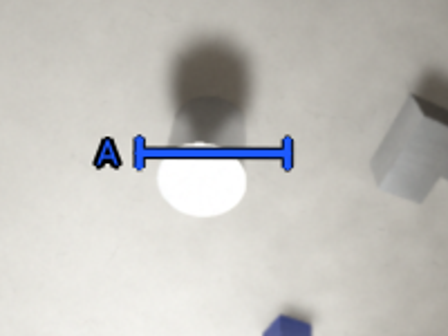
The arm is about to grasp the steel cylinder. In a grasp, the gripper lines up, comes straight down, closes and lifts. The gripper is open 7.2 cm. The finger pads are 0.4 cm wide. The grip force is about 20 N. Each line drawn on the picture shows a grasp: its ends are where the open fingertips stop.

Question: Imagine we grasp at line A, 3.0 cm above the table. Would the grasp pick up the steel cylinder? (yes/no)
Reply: yes
